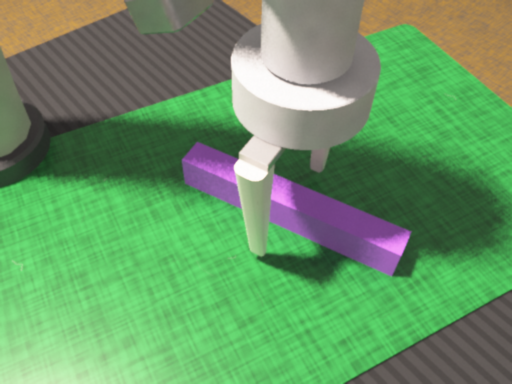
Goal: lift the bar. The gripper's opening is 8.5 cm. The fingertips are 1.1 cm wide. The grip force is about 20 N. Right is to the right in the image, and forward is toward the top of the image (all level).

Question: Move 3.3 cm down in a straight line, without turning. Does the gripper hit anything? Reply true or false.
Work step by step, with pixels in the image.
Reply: Path of the gripper's tip: (289, 207) to (286, 231)
Height above the table: 1.0 cm to -2.4 cm
After 1.0 cm, a finger hits the table at (252, 257).
Answer: true
